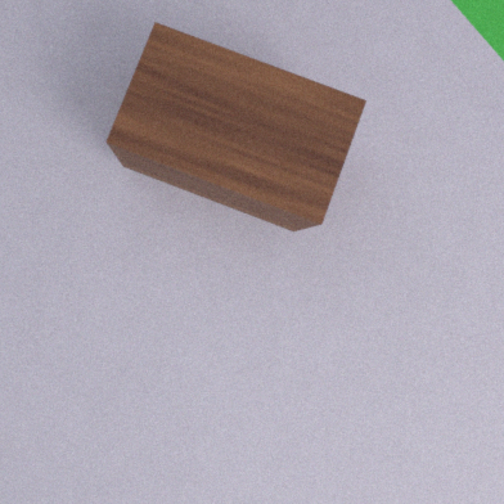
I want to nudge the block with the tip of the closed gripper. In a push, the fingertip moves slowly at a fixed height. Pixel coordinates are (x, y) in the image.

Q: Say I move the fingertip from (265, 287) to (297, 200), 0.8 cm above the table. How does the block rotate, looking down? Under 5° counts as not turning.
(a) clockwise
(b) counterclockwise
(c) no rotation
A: b
